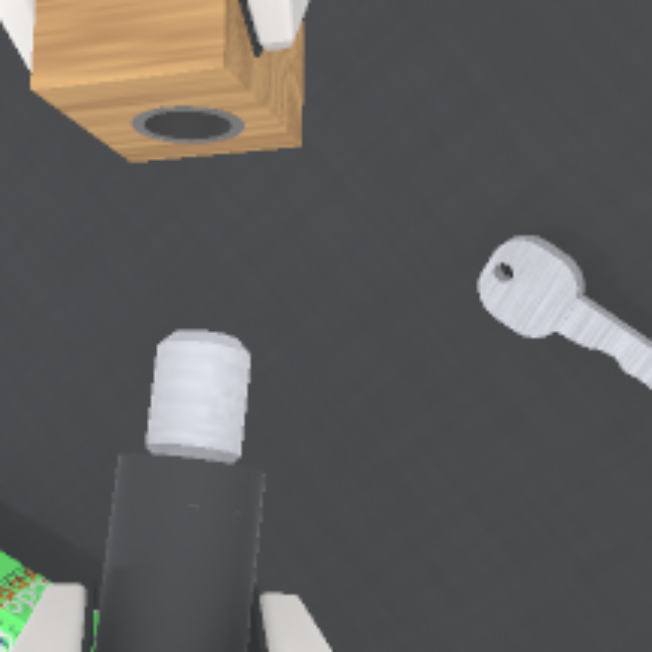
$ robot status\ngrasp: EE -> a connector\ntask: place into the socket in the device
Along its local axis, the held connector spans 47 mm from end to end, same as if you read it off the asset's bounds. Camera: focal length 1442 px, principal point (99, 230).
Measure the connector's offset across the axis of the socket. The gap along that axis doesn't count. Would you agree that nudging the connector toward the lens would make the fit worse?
Yes
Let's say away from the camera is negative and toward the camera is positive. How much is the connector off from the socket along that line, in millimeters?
+10.8 mm
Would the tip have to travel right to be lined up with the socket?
No
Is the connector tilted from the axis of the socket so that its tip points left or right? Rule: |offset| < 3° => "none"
Right
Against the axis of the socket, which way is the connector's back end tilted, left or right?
Left
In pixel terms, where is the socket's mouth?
(187, 125)
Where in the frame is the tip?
(205, 337)
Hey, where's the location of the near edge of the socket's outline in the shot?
(187, 110)
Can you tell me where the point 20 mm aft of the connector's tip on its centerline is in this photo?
(184, 522)
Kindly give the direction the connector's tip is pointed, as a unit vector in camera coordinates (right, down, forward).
[0.13, -0.96, 0.25]
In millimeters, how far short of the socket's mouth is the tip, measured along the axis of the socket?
28.0 mm
